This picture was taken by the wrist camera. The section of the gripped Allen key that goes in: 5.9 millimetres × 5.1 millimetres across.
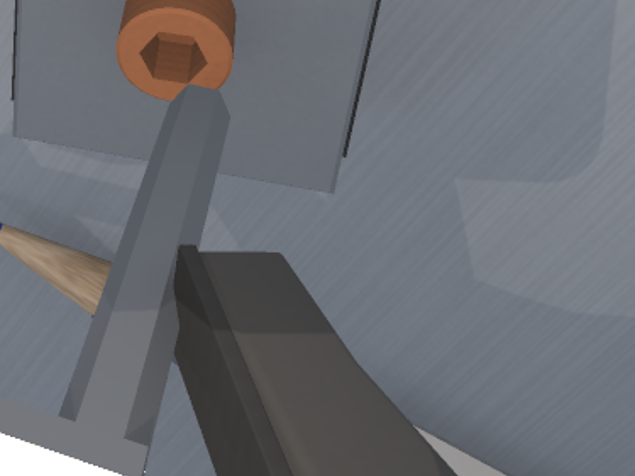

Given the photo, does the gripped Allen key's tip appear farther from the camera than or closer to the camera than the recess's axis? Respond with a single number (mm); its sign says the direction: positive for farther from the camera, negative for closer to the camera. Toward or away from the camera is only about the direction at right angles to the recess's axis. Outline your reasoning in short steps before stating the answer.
Tip at (200, 108), recess at (173, 57)
Gap along the axis ≈ 3.6 mm
Pushed straight in, it lands at (202, 87)
Its miss has a component of 24.4 px farther from the camera
Scale that way ≈ 7.96 px/mm
Offset = 24.4 / 7.96 = 3.1 mm
Answer: 3.1
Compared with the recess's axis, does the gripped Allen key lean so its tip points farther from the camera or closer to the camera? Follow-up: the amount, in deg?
Farther, 11 degrees
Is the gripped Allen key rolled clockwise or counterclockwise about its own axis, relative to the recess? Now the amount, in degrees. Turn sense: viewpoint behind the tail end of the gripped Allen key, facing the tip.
Clockwise, 1 degree
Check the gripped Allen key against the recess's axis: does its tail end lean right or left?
Left
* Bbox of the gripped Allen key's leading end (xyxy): [171, 82, 229, 133]
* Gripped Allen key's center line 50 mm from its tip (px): (97, 452)
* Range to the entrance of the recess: 12.3 cm
